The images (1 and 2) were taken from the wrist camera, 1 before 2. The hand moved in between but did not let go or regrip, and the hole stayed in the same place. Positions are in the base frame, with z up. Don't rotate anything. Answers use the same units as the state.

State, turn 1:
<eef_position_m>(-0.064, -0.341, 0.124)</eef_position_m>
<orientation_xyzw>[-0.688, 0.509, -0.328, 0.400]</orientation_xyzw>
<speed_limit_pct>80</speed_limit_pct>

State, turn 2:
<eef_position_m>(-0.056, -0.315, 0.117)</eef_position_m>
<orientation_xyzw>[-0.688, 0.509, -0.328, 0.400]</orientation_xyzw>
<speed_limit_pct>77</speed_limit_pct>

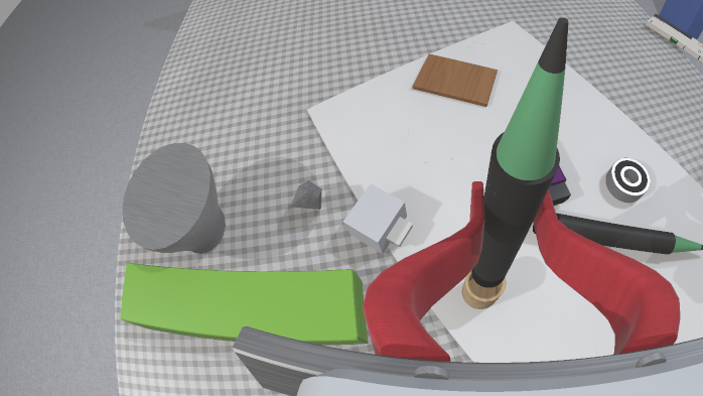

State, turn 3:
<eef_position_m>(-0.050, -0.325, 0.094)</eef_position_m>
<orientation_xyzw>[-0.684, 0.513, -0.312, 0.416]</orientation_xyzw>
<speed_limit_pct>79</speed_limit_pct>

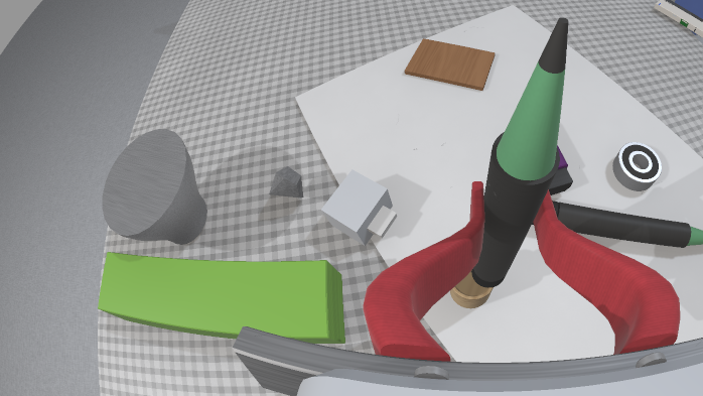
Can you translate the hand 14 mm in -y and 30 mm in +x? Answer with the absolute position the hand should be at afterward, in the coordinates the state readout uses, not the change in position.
(-0.020, -0.339, 0.094)
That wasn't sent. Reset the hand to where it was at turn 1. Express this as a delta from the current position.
(-0.014, -0.016, 0.030)
